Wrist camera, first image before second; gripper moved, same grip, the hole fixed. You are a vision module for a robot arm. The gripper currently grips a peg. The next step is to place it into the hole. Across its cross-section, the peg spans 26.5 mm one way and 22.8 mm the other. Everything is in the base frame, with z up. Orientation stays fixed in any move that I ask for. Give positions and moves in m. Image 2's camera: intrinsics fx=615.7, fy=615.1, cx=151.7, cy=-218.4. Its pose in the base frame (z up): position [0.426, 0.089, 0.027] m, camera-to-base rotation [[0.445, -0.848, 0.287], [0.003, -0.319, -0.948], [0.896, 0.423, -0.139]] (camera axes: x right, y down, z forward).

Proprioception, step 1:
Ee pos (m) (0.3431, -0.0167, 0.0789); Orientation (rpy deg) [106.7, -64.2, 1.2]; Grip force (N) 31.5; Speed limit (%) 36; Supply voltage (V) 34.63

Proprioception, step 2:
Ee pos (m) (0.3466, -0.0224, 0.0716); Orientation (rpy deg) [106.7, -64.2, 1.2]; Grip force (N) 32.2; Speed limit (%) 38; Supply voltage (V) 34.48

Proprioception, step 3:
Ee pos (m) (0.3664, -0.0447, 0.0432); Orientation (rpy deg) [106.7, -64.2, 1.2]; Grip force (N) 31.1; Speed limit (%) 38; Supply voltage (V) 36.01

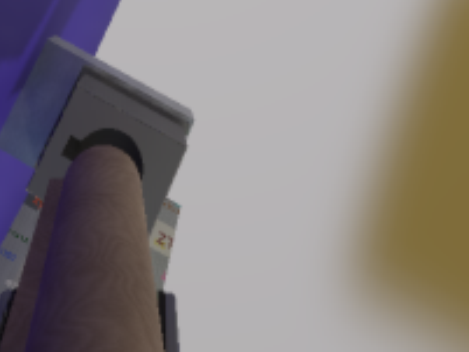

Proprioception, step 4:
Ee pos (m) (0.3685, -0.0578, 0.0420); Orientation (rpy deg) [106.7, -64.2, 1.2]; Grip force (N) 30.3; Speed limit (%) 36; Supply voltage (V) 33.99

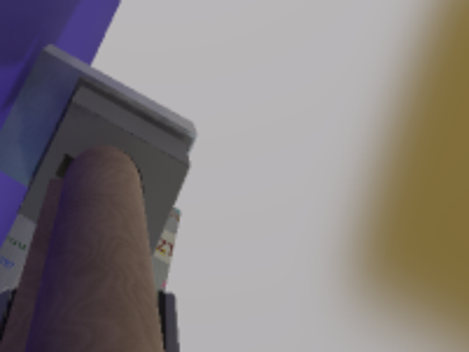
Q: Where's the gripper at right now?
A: (0.3685, -0.0578, 0.0420)

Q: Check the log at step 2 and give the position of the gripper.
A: (0.3466, -0.0224, 0.0716)
